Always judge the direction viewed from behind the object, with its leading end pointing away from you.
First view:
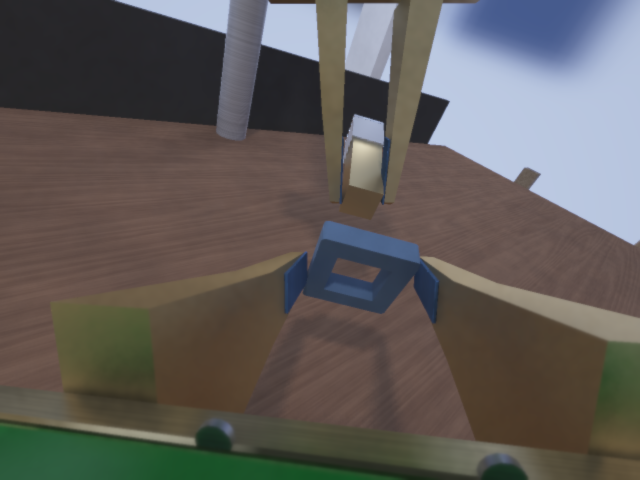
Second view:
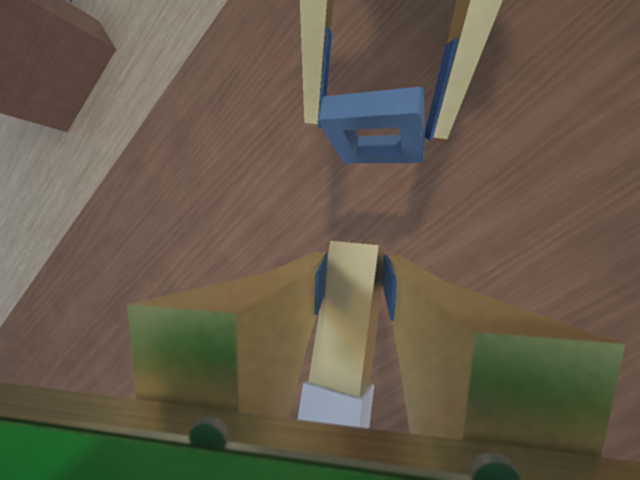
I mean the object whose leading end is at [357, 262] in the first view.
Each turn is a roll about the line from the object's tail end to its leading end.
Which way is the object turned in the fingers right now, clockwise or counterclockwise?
Clockwise
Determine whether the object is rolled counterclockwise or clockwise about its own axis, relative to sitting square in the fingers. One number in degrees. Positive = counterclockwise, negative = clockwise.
-18
